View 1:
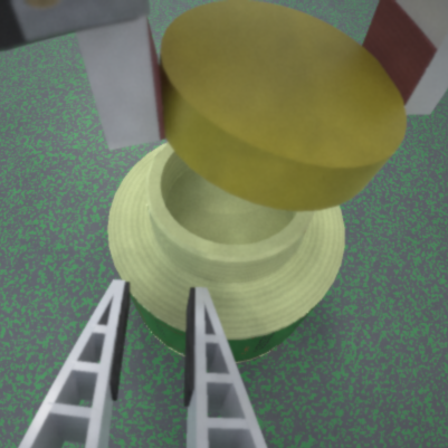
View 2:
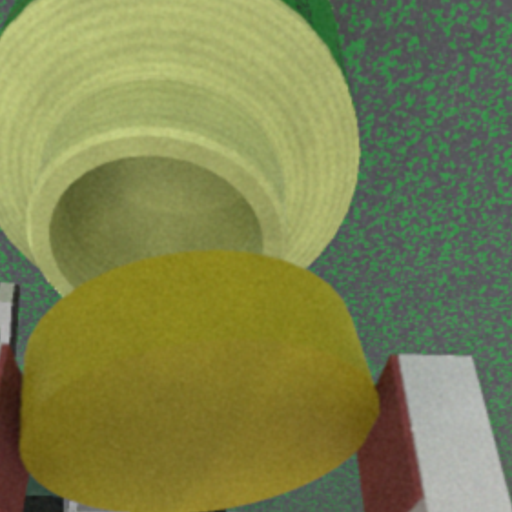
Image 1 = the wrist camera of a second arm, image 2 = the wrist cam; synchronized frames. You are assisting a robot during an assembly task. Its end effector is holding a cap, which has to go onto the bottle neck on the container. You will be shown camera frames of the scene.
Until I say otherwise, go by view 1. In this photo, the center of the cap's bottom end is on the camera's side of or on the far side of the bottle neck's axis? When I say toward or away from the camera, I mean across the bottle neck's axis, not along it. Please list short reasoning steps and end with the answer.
View 1: leading end at (272, 113), bottle neck at (232, 181)
View 2: leading end at (189, 369), bottle neck at (156, 252)
Let g be the gap along the axis, d the offset away from view 1's camera, and s the offset to the right in view 1
s ≈ 7.9 mm
In view 1 it looks 17.9 mm out along the axis: 0.6 g + 0.8 d - 0.05 s = 17.9
In view 2 it looks 19.1 mm out along the axis: 0.66 g - 0.72 d + 0.2 s = 19.1
Solving: g = 28.3 mm, d = 1.6 mm
Answer: far side
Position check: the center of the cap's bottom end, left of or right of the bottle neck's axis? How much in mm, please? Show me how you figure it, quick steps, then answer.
Leading end at (272, 113), bottle neck at (232, 181)
Gap along the axis ≈ 28.2 mm
Pushed straight on, it lands at (259, 180)
Its miss has a component of 26.5 px right
Scale that way ≈ 3.34 px/mm
Offset = 26.5 / 3.34 = 7.9 mm
Answer: right, 7.9 mm
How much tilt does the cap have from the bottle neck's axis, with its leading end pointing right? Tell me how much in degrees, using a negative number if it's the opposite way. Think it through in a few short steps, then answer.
Leading end at (272, 113)
10 mm back along its center line: (284, 83)
If it were straight, that would be at (277, 81)
The difference has a component of 7.3 px right
At about 4.46 px/mm, that's 7.3 / 4.46 = 1.6 mm
Its tail end leans asin(1.6 / 10) = 9° that way, so its leading end points left
Answer: -9
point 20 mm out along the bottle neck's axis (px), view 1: (236, 135)
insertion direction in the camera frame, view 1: [0.03, 0.40, 0.92]
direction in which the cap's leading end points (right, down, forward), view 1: [-0.13, 0.38, 0.91]
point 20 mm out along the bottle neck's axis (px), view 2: (147, 326)
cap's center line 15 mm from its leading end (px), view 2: (200, 445)
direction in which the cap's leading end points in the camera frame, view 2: [-0.10, -0.84, 0.54]
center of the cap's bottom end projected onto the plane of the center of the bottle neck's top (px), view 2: (195, 258)
